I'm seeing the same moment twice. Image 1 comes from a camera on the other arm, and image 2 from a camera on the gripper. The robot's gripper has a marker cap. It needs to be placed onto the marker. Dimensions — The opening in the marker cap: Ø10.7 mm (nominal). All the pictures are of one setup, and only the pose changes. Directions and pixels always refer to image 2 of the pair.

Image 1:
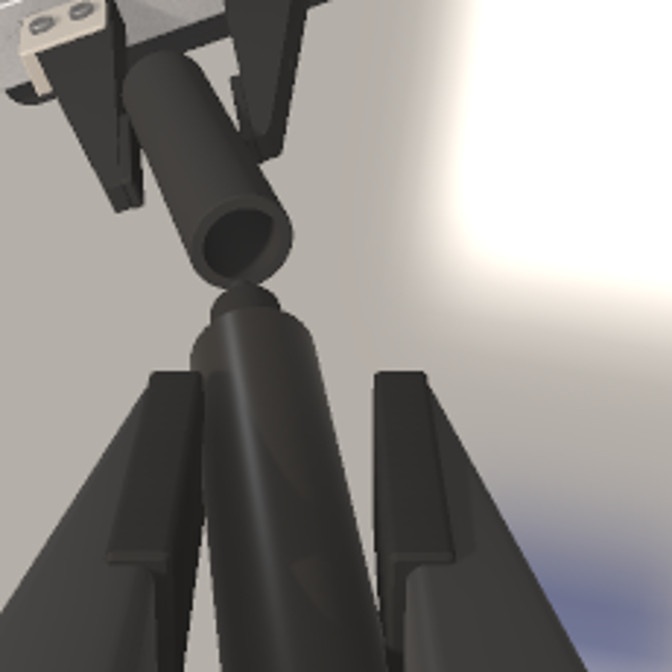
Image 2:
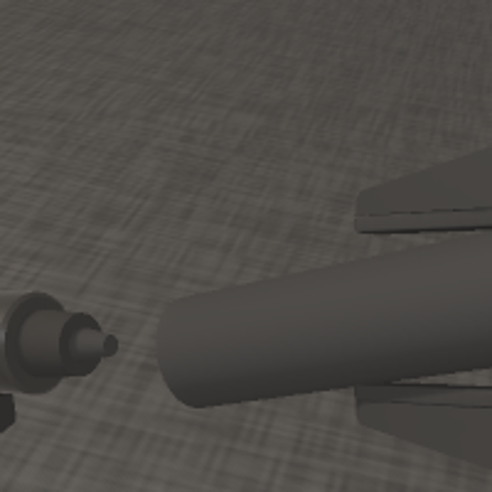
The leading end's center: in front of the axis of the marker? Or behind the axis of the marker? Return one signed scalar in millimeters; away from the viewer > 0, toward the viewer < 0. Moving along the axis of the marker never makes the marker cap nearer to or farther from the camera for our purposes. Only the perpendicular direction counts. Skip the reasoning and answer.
2

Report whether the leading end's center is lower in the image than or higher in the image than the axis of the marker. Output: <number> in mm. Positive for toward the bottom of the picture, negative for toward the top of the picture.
1

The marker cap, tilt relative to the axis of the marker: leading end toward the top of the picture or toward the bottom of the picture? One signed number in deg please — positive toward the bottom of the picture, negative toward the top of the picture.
9.1

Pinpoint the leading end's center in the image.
(191, 352)

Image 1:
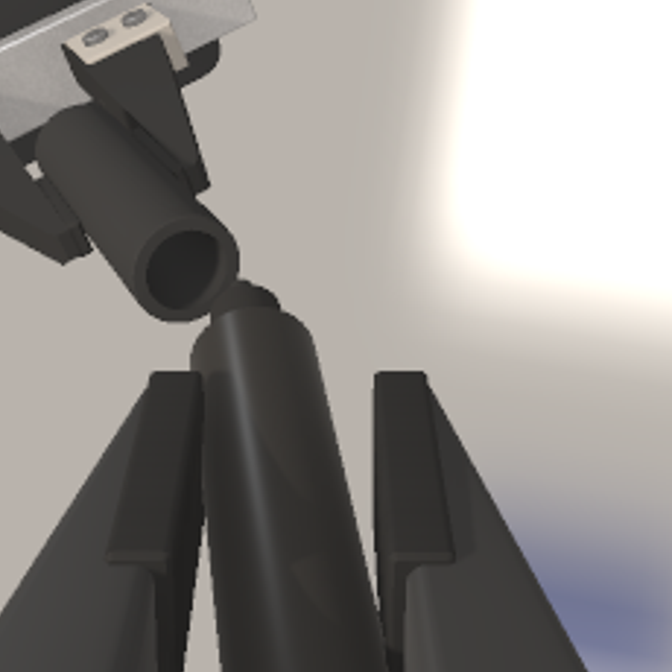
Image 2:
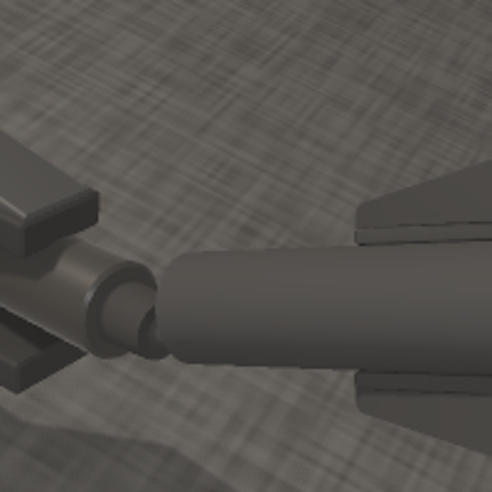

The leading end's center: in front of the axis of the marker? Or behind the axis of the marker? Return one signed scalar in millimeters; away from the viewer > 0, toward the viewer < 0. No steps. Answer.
-5

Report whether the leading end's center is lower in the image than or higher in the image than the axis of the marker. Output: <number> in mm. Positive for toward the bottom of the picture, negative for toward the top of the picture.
-4

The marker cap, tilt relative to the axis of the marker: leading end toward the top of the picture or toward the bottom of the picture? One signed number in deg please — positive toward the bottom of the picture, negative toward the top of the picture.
18.4

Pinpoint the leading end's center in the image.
(190, 308)

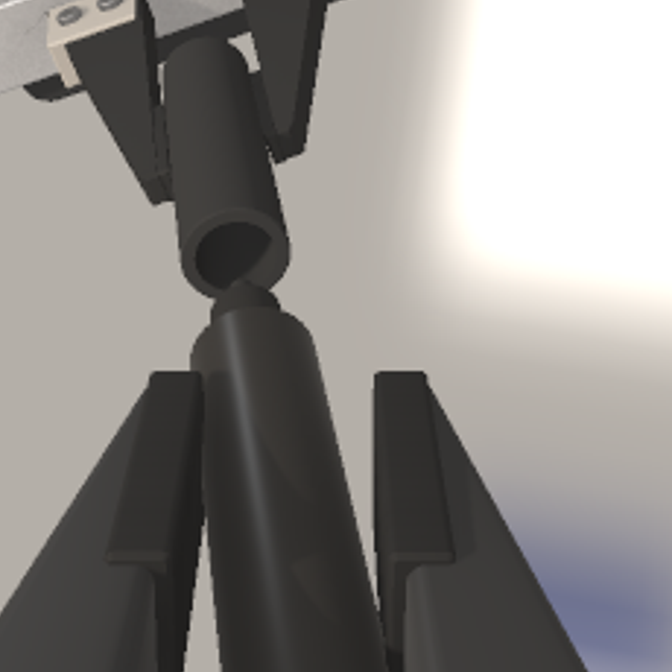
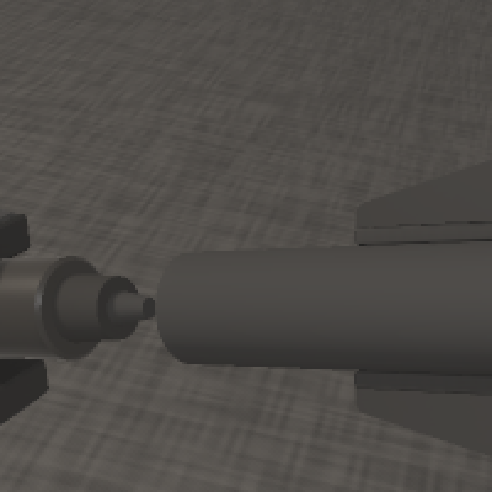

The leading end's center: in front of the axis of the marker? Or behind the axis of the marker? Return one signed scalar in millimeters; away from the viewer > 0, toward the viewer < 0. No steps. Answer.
0

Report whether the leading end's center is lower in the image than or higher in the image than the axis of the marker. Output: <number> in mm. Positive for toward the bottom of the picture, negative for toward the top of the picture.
0

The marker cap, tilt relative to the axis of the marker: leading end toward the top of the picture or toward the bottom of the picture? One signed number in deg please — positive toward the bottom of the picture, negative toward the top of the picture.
0.0

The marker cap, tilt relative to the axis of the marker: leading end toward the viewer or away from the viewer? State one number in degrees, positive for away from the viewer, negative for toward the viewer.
0.0

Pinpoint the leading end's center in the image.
(190, 308)

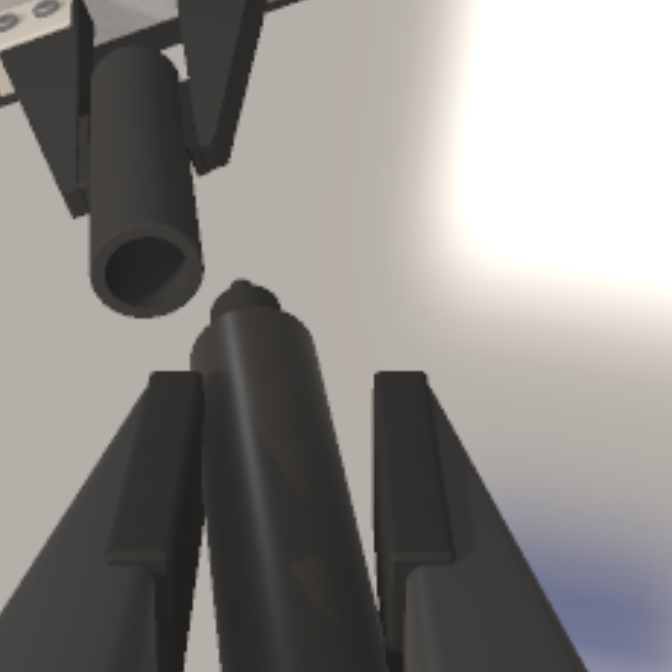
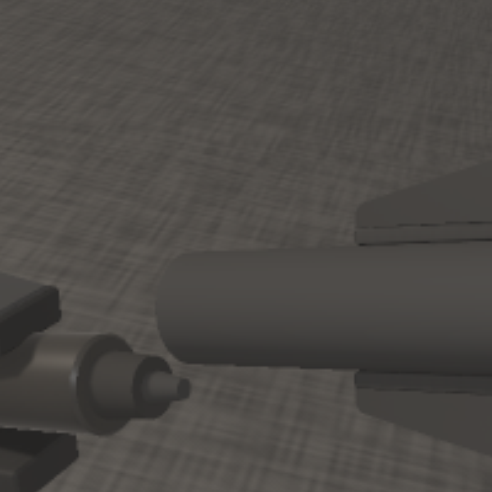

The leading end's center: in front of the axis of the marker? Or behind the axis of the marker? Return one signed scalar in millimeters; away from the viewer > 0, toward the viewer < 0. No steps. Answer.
-4

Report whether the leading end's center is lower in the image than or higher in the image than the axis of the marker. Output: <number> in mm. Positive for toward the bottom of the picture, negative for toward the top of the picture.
-11

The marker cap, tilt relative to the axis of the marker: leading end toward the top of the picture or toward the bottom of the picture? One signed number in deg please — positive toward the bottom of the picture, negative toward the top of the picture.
0.0

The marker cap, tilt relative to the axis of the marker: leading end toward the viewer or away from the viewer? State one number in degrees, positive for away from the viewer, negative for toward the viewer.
0.0

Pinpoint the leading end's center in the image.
(190, 308)

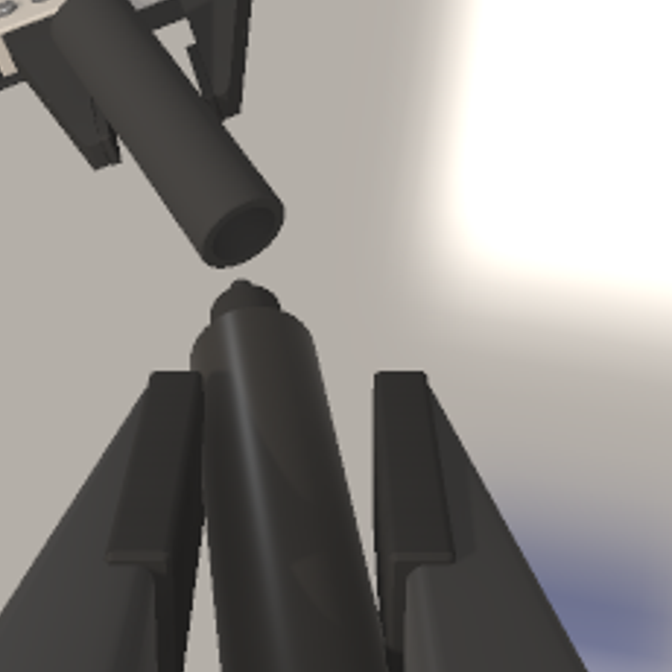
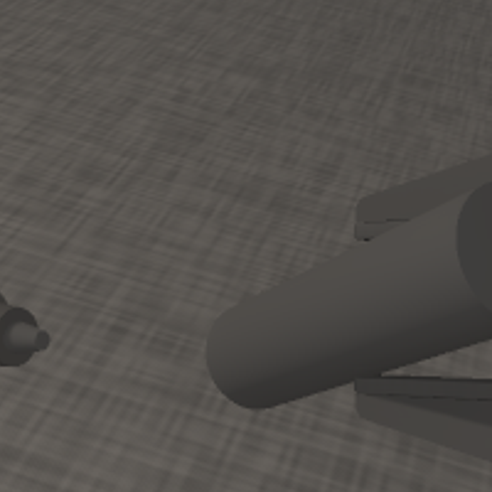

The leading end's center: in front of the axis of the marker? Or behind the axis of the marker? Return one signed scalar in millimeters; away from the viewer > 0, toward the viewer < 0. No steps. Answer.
11

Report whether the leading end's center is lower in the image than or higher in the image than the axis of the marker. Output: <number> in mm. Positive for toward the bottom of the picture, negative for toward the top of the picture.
-2

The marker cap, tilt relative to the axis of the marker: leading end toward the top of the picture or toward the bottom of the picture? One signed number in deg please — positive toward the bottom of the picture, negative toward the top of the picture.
14.1

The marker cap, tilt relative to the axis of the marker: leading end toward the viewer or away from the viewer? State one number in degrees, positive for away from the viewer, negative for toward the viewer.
26.3

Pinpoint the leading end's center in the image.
(253, 356)

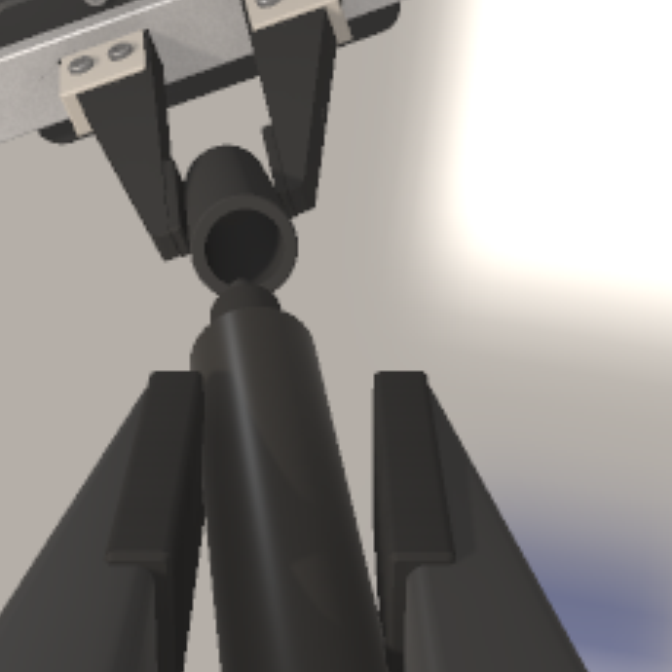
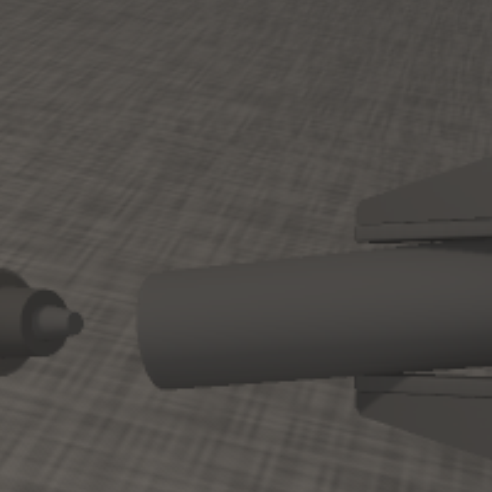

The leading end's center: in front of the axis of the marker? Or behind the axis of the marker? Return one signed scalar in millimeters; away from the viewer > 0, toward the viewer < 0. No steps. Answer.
2

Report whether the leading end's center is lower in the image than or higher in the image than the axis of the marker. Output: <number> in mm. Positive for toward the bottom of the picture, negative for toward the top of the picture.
1

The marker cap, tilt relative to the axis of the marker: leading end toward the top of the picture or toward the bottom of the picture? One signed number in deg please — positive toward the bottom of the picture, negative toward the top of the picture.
5.6

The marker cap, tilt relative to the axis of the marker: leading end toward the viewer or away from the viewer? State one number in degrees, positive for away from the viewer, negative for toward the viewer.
-20.9

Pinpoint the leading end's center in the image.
(157, 331)
